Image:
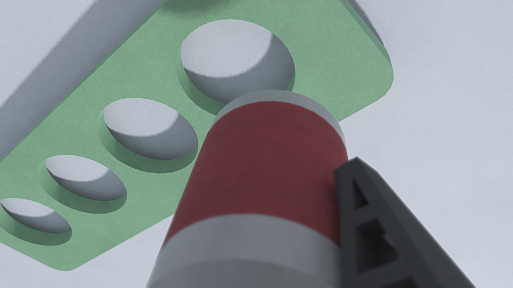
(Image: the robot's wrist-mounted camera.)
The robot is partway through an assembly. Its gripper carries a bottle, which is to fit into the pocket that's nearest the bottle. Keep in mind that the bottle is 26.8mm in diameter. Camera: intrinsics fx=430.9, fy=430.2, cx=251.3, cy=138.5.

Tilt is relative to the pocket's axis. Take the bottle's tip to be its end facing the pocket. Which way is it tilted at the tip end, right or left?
right
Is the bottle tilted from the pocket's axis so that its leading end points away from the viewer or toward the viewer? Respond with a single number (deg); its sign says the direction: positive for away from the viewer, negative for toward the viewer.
10.5
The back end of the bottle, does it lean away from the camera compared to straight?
No
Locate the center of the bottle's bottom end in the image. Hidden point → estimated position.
[275, 147]
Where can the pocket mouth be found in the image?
[235, 74]
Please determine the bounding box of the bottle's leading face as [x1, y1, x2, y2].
[218, 94, 335, 193]
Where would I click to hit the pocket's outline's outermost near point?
[240, 20]
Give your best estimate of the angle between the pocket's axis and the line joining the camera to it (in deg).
35.3 degrees
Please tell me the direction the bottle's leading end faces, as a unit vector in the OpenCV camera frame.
[0.12, -0.53, 0.84]
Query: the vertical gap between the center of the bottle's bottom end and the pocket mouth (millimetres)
23.0 mm
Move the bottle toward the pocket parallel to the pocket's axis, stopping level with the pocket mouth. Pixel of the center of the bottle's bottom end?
[281, 79]
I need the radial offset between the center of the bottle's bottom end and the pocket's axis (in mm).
10.9 mm
